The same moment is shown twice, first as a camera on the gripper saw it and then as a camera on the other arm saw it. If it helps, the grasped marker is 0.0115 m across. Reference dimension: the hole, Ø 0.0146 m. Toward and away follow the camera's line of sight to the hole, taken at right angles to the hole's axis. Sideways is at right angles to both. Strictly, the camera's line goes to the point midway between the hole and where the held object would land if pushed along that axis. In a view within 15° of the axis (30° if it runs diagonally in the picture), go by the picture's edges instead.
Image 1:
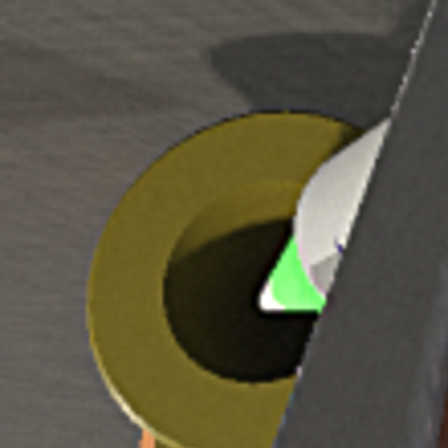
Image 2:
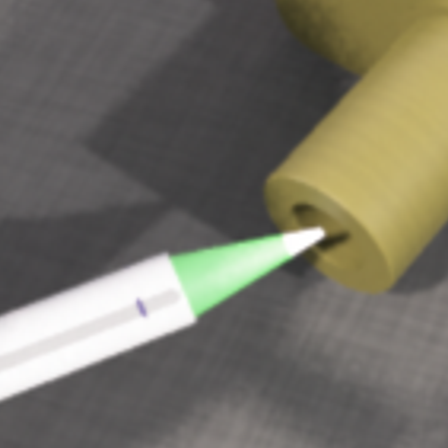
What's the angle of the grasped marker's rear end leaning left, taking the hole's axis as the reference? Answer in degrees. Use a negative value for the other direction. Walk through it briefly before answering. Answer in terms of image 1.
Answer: Leading end at (268, 300)
10 mm back along its center line: (314, 273)
If it were straight, that would be at (228, 273)
The difference has a component of 79.6 px right
At about 14.91 px/mm, that's 79.6 / 14.91 = 5.3 mm
Its rear end leans asin(5.3 / 10) = 32° that way, so its leading end points left
So: -32
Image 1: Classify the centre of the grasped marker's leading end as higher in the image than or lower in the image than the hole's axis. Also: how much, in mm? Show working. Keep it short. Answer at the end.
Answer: Leading end at (268, 300), hole at (265, 280)
Gap along the axis ≈ 0.5 mm
Pushed straight in, it lands at (269, 301)
Its miss has a component of 21.3 px down in the image
Scale that way ≈ 14.08 px/mm
Offset = 21.3 / 14.08 = 1.5 mm
So: 1.5 mm lower
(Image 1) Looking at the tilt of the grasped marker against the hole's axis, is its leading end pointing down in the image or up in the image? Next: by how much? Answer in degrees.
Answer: 2° down
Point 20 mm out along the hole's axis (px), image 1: (180, 219)
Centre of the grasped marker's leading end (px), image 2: (321, 232)
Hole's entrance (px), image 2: (327, 237)
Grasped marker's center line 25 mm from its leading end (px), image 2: (171, 291)
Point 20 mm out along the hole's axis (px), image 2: (248, 326)
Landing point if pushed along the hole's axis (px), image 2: (323, 230)
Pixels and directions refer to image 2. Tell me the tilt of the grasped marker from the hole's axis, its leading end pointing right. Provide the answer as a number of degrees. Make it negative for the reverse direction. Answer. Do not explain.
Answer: +26
